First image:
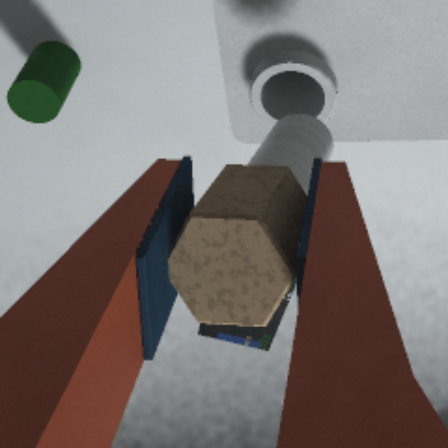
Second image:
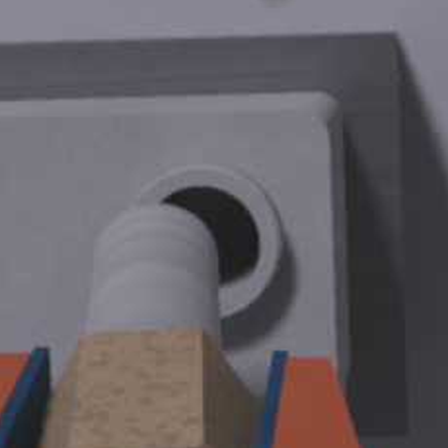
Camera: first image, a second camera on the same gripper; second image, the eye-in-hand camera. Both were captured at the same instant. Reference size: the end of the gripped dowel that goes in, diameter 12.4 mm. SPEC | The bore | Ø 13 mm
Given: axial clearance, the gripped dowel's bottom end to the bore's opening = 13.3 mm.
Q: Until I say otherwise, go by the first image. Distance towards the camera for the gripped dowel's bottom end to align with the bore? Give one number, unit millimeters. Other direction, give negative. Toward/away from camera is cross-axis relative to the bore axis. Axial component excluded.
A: +0.3
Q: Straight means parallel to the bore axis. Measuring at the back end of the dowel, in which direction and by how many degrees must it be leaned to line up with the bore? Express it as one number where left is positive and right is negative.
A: -9°
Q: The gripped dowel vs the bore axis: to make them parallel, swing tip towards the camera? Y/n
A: yes
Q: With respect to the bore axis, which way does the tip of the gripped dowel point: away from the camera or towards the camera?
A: away
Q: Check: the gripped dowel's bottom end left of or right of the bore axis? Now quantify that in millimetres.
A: 3.1 mm right
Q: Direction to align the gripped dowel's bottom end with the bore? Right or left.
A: left
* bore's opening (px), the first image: (292, 98)
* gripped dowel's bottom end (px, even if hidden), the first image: (302, 142)
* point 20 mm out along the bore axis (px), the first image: (283, 161)
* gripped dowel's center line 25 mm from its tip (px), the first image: (271, 195)
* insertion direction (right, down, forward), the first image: [0.01, -0.54, 0.84]
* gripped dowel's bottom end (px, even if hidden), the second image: (156, 254)
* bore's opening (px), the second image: (201, 244)
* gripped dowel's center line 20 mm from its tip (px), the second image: (152, 347)
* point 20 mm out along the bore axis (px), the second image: (177, 271)
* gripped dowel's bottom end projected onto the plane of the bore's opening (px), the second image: (173, 237)
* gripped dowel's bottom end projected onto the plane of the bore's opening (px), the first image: (307, 101)
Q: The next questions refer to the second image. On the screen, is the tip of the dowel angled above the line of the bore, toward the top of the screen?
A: Yes
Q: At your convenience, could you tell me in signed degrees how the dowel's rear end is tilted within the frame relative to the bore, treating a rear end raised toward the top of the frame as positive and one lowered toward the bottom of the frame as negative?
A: -17°
